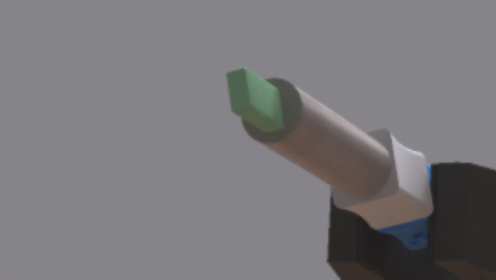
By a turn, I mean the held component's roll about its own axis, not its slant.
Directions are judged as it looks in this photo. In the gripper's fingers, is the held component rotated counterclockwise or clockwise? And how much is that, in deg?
13° counterclockwise

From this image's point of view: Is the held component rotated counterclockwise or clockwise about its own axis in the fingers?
counterclockwise

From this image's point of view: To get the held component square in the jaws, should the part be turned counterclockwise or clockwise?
clockwise

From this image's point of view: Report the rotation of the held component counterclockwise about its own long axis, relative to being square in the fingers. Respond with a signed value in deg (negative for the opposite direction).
13
